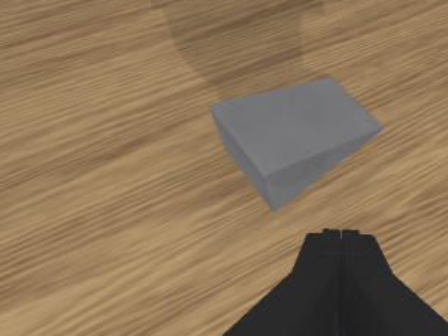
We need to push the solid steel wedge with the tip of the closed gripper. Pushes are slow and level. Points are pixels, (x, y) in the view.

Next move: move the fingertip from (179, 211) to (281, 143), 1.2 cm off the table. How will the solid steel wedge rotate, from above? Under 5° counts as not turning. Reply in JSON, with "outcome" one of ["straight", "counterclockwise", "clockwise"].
{"outcome": "straight"}
